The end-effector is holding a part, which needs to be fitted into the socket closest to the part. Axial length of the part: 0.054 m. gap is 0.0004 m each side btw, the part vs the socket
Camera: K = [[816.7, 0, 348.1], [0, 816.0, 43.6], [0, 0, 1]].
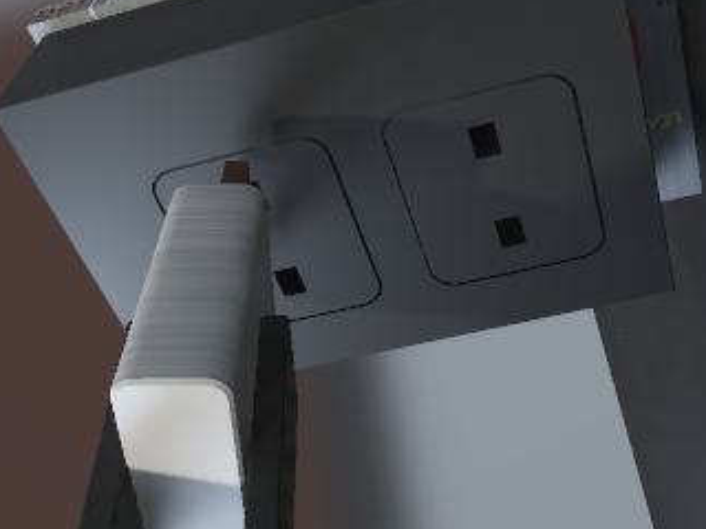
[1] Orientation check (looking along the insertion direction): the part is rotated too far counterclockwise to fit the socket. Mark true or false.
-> False
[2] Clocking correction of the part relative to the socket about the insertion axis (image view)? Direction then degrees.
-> CCW 16 deg
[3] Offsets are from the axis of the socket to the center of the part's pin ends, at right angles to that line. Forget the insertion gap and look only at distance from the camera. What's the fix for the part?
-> Move it away from the camera.
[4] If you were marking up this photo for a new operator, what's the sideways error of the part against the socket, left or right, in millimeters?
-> Left, 6 mm
